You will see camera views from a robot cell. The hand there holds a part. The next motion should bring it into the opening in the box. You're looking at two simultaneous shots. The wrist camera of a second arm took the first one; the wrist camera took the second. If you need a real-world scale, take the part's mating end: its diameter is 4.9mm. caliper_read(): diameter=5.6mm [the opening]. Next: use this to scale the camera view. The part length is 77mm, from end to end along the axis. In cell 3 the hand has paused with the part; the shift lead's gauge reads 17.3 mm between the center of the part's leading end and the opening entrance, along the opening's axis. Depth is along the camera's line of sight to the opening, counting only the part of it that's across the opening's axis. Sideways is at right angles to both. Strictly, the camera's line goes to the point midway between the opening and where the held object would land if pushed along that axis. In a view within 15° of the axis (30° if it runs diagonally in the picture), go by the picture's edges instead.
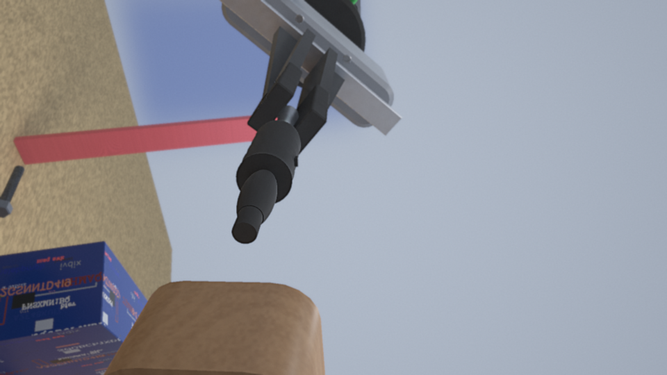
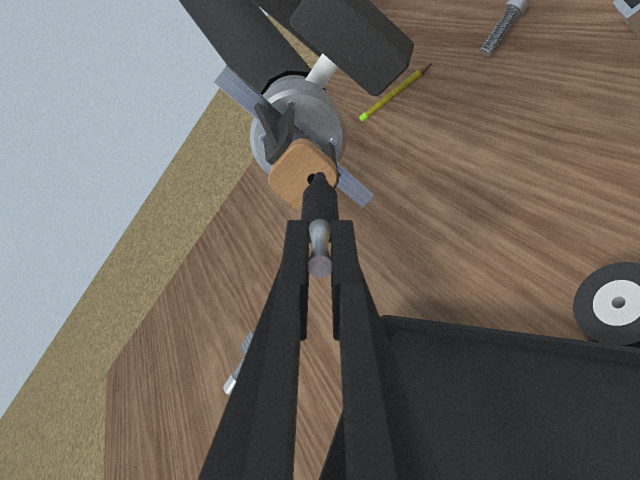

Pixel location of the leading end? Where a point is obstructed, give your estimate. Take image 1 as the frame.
(244, 233)
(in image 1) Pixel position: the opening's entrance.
(215, 327)
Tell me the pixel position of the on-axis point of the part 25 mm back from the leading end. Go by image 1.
(264, 178)
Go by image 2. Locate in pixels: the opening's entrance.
(313, 179)
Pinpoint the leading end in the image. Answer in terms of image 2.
(320, 177)
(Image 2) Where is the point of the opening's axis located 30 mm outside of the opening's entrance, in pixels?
(312, 197)
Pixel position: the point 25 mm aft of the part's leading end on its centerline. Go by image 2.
(320, 199)
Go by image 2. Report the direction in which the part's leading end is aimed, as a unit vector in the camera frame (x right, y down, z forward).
[0.00, -0.45, 0.89]
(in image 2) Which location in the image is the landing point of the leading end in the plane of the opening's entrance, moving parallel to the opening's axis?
(319, 168)
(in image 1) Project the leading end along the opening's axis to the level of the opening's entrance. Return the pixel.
(216, 299)
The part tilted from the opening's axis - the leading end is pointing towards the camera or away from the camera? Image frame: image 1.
towards
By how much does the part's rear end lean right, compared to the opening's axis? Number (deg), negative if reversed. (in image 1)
-1
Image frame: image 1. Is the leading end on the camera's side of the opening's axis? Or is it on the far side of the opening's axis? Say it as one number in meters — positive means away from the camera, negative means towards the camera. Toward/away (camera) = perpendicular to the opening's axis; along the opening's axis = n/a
-0.0059
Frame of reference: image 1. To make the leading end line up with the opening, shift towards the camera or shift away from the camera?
away
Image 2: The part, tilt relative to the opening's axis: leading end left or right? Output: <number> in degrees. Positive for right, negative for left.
0
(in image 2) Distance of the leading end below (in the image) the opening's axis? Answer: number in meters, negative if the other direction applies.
-0.0053
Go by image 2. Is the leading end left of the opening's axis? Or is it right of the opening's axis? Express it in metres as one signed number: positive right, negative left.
0.0031
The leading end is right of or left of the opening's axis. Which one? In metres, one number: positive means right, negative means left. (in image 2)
0.0031
